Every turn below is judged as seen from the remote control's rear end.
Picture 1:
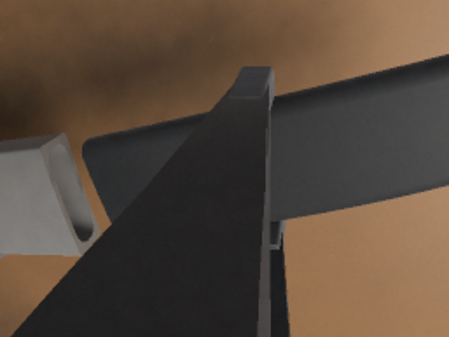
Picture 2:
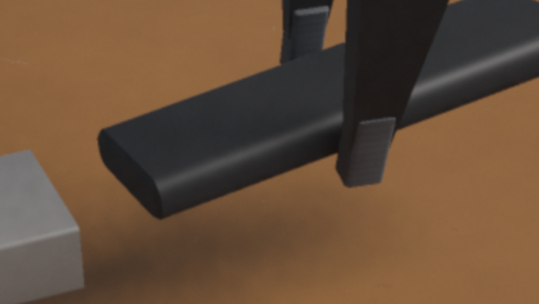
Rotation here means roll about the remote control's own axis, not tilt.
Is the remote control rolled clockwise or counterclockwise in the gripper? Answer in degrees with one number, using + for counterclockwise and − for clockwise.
-10
